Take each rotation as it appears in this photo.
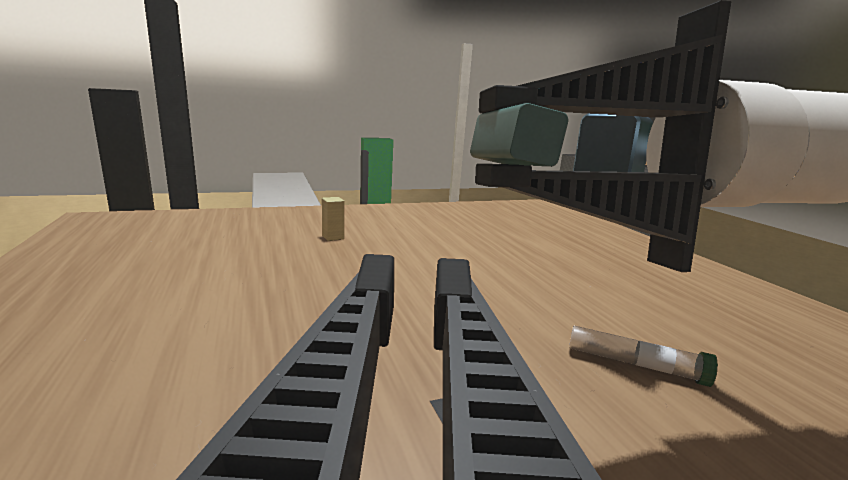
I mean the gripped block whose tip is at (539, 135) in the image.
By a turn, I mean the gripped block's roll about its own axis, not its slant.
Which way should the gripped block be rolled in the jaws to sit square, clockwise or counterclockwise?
Counterclockwise
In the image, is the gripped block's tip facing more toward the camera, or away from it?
Toward
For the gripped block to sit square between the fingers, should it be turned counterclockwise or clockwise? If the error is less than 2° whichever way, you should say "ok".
Counterclockwise
